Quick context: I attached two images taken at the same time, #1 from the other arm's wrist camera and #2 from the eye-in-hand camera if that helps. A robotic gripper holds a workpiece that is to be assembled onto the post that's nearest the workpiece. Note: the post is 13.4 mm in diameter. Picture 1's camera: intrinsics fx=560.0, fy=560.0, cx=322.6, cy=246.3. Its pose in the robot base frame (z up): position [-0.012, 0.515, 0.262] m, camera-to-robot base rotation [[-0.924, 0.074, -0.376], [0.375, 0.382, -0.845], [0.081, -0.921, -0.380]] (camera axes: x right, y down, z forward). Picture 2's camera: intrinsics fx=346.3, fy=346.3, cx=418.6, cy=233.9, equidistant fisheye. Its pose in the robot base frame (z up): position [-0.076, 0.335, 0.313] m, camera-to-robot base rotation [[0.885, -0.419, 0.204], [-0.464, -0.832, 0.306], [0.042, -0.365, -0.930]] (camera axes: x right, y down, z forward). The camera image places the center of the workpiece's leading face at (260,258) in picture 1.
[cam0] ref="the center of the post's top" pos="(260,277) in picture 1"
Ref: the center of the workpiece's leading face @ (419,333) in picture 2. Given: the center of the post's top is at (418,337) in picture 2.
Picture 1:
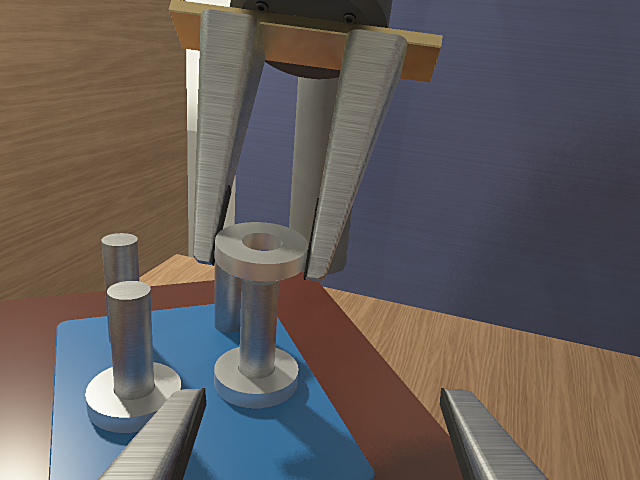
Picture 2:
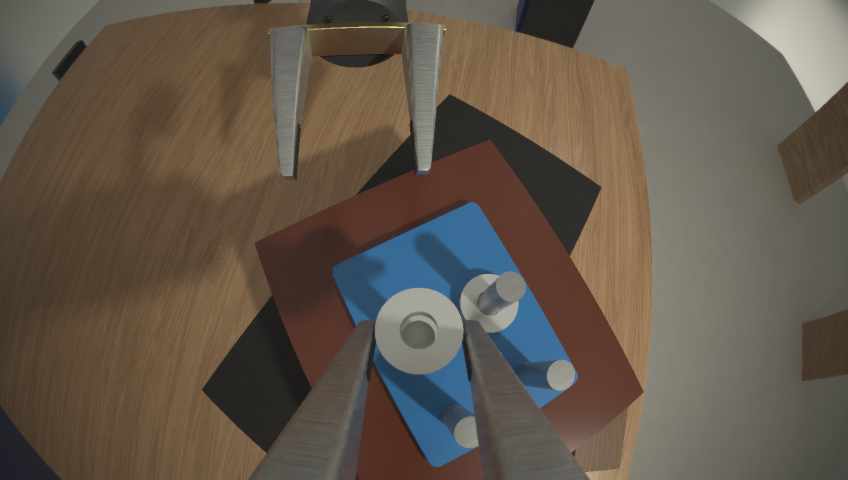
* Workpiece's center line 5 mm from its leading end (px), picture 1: (261,245)
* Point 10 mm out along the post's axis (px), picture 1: (261,251)
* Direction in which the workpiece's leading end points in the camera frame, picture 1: [-0.12, 0.89, 0.44]
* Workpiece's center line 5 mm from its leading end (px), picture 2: (419,330)
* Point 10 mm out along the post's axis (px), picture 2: (419,335)
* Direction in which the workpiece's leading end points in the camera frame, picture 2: [0.00, 0.43, 0.90]
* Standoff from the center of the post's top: 7.6 mm
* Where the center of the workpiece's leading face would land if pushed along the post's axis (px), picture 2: (418,334)
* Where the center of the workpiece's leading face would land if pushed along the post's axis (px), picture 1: (260,278)
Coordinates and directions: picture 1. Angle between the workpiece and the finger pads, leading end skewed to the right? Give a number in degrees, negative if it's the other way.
0
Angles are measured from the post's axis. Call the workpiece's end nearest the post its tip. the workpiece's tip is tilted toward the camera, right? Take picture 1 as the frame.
no
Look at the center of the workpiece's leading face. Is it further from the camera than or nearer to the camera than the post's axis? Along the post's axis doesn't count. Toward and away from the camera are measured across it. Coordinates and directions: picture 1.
Nearer
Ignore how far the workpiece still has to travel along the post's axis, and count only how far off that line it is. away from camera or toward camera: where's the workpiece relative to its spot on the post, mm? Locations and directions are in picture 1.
toward camera, 1.0 mm
